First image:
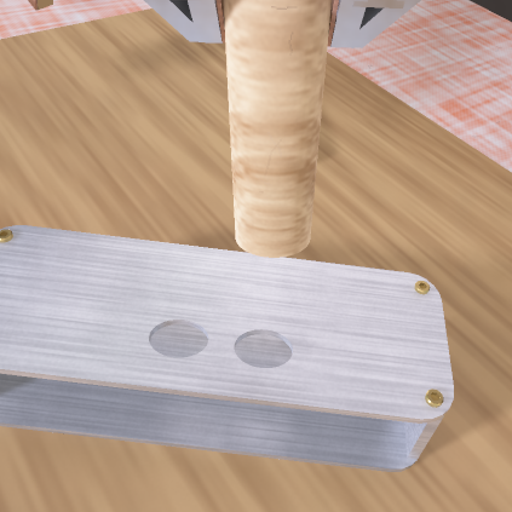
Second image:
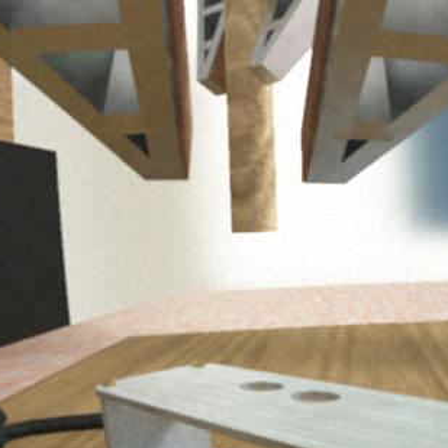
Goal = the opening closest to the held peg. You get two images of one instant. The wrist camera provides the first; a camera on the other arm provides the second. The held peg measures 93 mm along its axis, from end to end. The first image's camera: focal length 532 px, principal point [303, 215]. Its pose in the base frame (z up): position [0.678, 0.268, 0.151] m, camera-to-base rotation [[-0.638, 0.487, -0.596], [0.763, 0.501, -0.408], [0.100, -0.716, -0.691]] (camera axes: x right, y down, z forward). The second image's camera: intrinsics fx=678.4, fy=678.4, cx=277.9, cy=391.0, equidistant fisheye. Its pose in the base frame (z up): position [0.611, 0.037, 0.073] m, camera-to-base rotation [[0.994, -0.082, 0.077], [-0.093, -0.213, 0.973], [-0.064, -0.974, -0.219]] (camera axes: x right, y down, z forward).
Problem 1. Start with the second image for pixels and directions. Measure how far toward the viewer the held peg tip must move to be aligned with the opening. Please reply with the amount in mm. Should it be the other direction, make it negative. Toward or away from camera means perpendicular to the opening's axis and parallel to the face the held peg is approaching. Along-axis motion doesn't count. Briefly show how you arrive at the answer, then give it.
The second image: tip at [254, 232], opening at [261, 386]
The first image: tip at [273, 236], opening at [263, 348]
Let g be the gap along the axis, d the offset away from the second image's camera, and s the offset to the right in the second image
s ≈ 1.1 mm
In the second image it looks 41.7 mm out along the axis: 0.98 g + 0.21 d = 41.7
In the first image it looks -0.1 mm across the axis (right is positive): 0.75 d - 0.67 s = -0.1
Solving: g = 42.4 mm, d = 0.8 mm
So: 0.8
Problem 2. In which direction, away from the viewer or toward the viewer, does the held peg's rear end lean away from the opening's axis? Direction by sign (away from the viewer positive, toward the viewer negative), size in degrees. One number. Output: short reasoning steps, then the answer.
If it were straight, the held peg would be seen about 91° from end-on
It's seen about 89° from end-on
Its rear end leans 91 - 89 = 2° toward the viewer, so its tip points away from the viewer
So: -2
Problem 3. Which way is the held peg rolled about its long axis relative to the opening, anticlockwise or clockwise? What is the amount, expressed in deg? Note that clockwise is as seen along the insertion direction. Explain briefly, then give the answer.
Across its tip, its midline runs from [240, 233] to [268, 232]
Matched to the opening, that would run from [238, 233] to [269, 232]
So it's rolled about 6° anticlockwise
So: 6° anticlockwise
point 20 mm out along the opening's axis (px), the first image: [267, 300]
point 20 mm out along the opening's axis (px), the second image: [256, 315]
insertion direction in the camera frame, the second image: [0.06, 0.97, 0.22]
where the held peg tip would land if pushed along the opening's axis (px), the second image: [265, 385]
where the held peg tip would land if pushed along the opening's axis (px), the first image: [262, 353]
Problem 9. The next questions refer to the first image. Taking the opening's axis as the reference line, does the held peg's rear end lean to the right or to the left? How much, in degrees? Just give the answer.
3° left
